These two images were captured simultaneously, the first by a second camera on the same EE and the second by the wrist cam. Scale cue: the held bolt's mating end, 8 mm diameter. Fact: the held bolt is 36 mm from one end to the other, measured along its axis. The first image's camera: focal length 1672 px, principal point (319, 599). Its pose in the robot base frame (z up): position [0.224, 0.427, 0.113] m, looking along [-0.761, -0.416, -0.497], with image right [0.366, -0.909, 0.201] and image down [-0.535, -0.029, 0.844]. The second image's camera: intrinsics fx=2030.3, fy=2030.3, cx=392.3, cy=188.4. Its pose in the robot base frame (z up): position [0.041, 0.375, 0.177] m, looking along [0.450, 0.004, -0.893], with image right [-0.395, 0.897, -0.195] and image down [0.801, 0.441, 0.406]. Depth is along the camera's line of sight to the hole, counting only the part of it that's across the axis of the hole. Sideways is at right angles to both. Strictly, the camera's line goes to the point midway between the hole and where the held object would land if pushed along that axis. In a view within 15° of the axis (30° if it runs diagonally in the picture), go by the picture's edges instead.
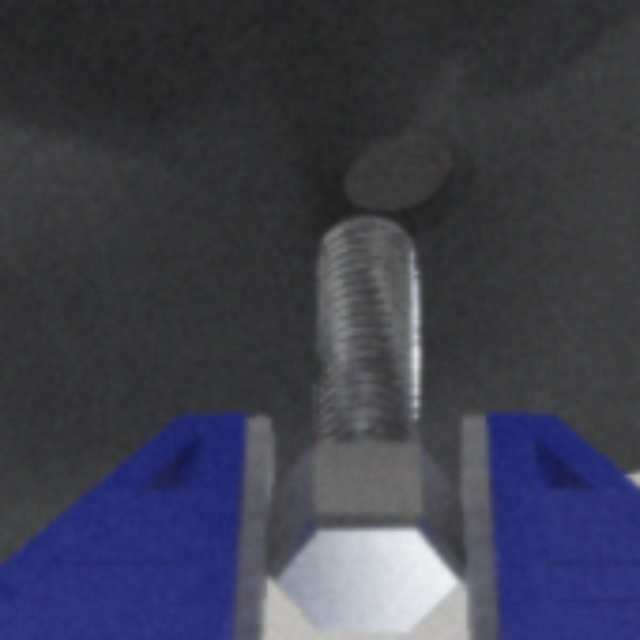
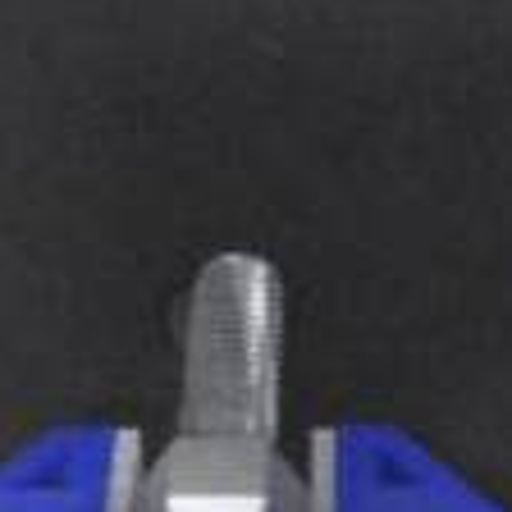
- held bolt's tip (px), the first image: (366, 252)
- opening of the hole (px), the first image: (402, 186)
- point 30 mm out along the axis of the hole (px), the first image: (497, 490)
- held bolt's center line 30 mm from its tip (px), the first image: (366, 523)
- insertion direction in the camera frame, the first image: [-0.20, -0.84, 0.50]
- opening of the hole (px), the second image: (210, 335)
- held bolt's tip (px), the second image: (238, 287)
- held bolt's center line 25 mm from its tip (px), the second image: (224, 473)
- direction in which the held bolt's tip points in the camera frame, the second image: [-0.02, -0.55, 0.83]
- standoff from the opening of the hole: 1.1 mm
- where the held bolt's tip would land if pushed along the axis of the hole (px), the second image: (242, 281)
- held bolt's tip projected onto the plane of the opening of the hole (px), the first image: (363, 242)
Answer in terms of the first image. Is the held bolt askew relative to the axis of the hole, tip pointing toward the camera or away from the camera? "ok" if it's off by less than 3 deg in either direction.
away
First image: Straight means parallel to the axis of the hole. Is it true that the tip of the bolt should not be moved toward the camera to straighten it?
No
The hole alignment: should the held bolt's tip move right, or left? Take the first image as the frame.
right
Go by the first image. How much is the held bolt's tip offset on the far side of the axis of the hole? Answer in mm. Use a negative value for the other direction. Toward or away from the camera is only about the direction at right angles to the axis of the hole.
5.0
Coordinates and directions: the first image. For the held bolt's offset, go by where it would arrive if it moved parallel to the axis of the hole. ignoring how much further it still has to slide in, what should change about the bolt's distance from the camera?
make it closer
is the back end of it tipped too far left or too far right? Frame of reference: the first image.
left
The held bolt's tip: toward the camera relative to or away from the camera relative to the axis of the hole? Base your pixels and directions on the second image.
toward
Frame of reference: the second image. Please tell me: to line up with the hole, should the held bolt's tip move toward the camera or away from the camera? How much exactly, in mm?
away, 6.6 mm
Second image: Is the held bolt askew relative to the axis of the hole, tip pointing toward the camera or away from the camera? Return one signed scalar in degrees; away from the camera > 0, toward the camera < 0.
-2
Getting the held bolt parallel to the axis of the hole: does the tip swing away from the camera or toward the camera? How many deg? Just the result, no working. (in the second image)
away, 2 deg
